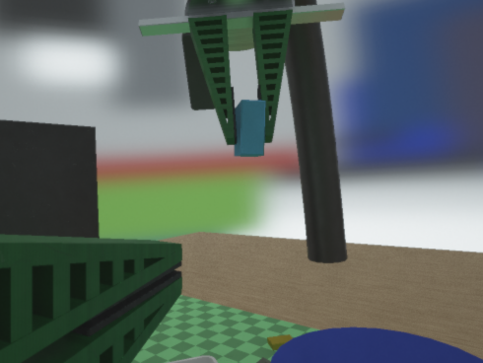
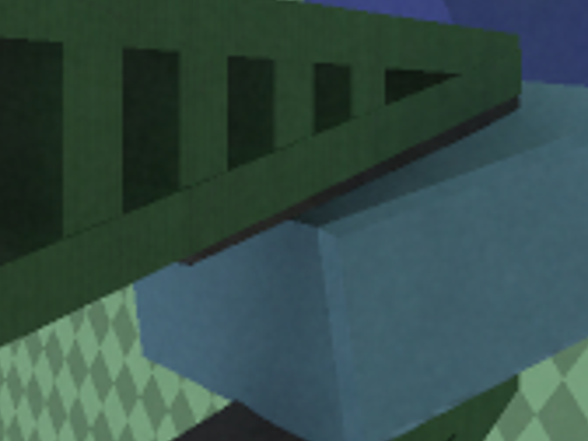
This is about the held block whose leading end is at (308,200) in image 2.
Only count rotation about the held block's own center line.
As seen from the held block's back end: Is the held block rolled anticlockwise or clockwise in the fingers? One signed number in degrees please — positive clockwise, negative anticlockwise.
-5

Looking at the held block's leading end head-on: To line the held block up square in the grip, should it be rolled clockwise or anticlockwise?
anticlockwise

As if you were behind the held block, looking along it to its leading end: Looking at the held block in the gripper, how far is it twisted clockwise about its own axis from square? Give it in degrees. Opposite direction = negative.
-5
